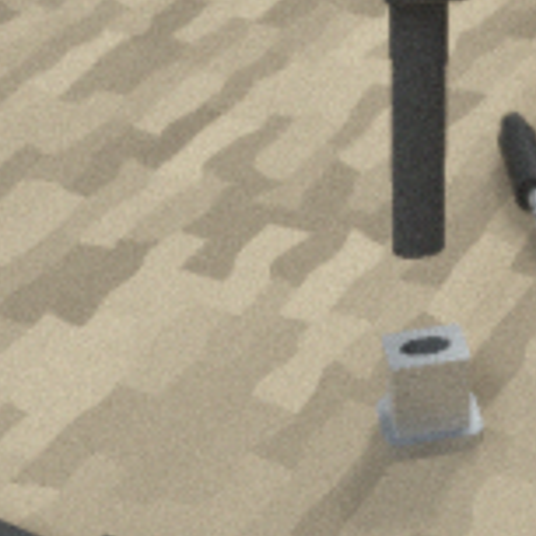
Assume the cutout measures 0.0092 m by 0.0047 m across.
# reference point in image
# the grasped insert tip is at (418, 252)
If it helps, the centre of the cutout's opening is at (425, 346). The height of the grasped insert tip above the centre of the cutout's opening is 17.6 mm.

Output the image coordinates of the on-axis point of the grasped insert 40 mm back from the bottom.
(418, 23)
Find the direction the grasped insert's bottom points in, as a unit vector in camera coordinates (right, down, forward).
[-0.05, 0.68, 0.73]
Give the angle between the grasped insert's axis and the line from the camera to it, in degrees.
54°
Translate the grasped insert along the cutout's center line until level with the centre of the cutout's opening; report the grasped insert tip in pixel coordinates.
(422, 336)
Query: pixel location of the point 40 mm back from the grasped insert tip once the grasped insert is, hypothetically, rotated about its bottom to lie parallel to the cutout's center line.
(406, 23)
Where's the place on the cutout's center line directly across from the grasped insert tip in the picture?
(421, 262)
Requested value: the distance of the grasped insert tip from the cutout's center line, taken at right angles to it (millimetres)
2.8 mm
